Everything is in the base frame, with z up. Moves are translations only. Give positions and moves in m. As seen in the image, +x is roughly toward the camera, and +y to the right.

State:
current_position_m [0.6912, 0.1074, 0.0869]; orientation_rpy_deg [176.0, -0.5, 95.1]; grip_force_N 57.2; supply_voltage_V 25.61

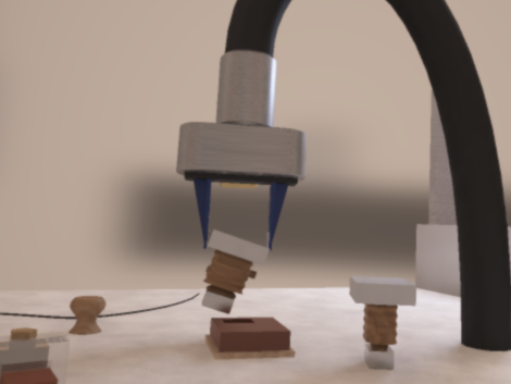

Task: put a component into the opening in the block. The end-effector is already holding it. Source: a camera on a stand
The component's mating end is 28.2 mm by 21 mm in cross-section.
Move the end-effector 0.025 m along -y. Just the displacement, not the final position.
[0.0000, -0.0250, 0.0000]
